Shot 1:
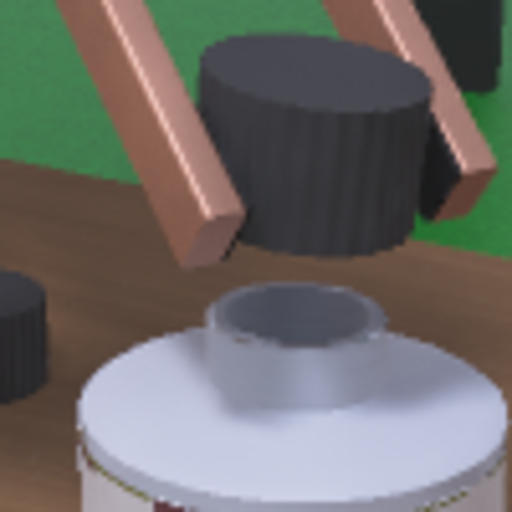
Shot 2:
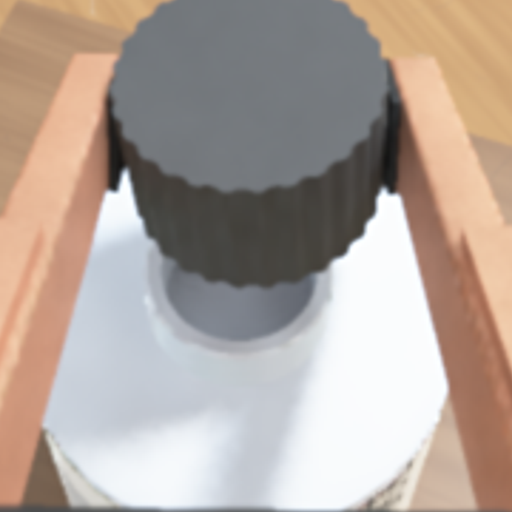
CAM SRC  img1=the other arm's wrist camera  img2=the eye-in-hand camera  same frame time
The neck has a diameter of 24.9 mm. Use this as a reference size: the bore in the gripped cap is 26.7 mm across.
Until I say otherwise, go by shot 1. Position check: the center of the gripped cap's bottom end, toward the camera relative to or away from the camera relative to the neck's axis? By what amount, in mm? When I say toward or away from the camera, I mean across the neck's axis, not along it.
4.3 mm toward

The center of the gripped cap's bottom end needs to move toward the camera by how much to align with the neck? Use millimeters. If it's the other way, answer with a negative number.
-4.3

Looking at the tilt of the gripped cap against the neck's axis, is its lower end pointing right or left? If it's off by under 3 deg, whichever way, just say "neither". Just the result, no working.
left

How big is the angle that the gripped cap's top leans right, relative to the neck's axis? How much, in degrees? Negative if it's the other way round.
5

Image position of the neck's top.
(298, 313)

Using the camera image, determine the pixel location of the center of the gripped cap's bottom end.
(301, 212)

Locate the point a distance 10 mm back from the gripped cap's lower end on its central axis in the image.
(309, 142)

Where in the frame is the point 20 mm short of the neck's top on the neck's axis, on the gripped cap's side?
(301, 176)

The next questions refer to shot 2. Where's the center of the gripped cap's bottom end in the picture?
(257, 179)

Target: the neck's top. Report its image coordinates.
(239, 268)

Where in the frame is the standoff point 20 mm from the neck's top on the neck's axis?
(239, 190)

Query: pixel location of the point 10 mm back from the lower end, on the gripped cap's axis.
(253, 129)

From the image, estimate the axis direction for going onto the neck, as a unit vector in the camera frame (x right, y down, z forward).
[-0.01, 0.56, 0.83]

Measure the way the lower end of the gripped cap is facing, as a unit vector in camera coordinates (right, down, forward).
[0.05, 0.61, 0.79]

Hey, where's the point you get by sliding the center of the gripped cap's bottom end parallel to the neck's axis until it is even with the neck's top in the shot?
(256, 243)

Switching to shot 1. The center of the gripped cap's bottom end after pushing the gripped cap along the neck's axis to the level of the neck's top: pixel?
(298, 326)
